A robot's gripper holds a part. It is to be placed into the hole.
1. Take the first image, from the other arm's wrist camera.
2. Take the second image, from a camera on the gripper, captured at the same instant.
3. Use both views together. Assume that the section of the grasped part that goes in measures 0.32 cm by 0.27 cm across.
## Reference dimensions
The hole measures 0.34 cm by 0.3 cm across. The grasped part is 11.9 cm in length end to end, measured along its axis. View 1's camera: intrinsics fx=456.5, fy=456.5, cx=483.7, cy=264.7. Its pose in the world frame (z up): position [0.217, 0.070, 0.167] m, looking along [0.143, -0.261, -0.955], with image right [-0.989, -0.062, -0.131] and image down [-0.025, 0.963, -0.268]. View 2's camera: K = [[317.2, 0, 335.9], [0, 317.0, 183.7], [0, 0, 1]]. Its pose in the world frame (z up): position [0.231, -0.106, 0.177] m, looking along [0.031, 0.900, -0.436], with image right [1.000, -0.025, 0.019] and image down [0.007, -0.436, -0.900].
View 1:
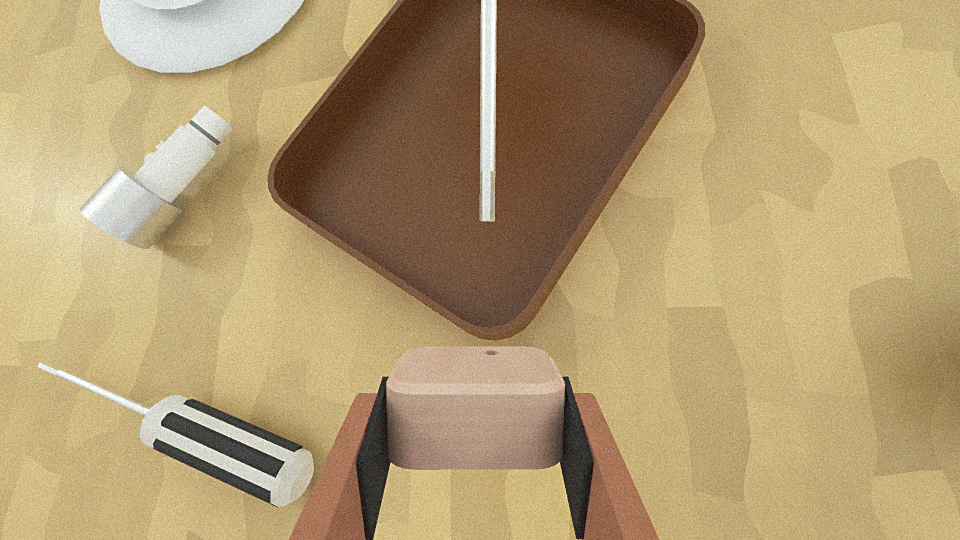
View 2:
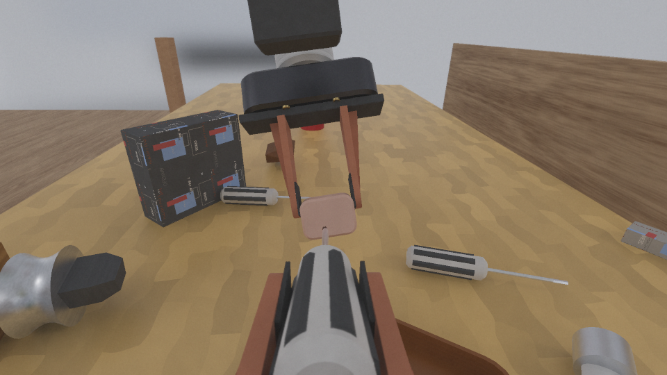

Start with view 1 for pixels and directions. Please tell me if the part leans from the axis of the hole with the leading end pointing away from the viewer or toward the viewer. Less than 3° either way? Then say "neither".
neither
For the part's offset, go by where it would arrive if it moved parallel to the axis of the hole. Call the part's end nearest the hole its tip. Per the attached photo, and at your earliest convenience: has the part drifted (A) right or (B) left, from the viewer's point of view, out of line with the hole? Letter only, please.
B
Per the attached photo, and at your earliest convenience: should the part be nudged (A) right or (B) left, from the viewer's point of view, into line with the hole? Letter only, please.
A
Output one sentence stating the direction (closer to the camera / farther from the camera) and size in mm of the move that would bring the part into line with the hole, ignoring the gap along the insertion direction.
Move it 5.0 mm farther from the camera.
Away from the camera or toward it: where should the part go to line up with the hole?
Away from it
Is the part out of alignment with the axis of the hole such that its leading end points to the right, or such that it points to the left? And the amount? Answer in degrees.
right, 0.1°
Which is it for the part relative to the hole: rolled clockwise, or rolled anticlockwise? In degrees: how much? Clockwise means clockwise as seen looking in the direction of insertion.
Can't tell exactly from this view: probably between 31.0° clockwise and 1.0° clockwise. I'd look again from closer, or from another side.
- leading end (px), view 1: (487, 221)
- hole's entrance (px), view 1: (491, 352)
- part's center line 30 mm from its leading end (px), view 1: (488, 69)
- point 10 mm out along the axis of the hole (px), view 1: (491, 308)
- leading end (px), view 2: (325, 230)
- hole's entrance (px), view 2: (324, 228)
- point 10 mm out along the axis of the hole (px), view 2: (324, 232)
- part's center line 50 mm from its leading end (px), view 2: (325, 260)
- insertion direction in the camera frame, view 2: [-0.03, -0.06, 1.00]
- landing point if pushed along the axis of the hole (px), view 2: (325, 220)
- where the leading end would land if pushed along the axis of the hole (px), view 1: (486, 360)
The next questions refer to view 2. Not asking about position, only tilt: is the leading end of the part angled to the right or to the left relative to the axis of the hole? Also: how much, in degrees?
left, 0.2°
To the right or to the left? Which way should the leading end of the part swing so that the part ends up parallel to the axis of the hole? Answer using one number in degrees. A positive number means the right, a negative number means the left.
0.2
